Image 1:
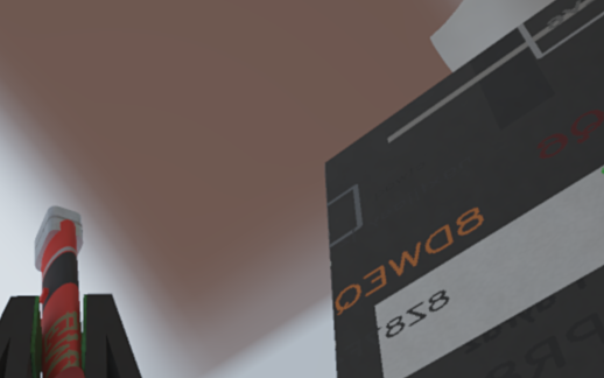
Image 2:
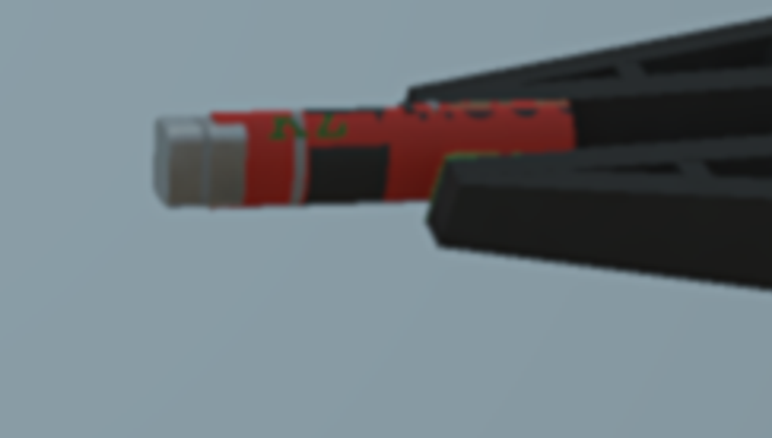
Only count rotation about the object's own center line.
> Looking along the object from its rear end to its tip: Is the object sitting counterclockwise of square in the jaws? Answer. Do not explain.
no

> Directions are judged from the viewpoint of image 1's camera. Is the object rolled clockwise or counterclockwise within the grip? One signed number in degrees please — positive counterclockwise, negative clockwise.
-24

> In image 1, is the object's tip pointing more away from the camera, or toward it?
away

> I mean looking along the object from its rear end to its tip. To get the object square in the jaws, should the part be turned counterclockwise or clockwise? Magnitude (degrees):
counterclockwise, 24°

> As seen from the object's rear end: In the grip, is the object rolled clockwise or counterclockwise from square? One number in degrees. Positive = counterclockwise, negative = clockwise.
-24
